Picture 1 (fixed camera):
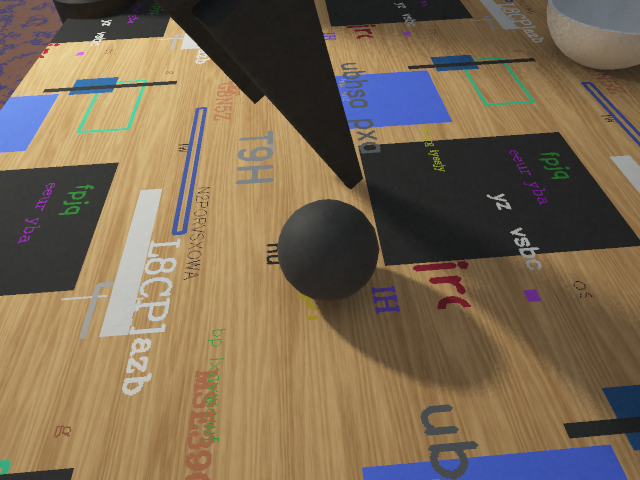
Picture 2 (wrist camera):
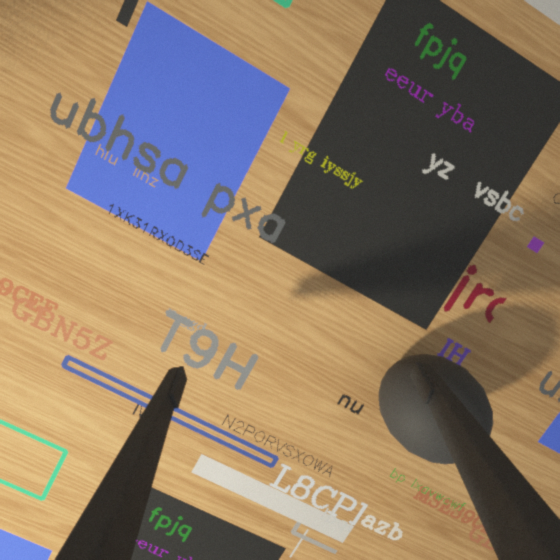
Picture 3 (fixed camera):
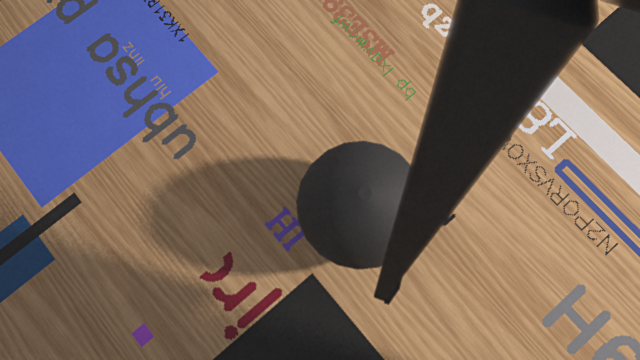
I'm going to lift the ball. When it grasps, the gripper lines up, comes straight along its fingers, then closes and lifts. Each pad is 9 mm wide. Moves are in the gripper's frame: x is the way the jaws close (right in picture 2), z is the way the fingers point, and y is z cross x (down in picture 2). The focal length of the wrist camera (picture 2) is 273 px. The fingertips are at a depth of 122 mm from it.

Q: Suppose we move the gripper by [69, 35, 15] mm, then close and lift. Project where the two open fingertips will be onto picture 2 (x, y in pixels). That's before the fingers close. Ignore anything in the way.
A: [328, 389] and [505, 386]

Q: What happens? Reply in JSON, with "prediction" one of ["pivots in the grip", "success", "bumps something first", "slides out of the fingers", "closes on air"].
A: {"prediction": "success"}
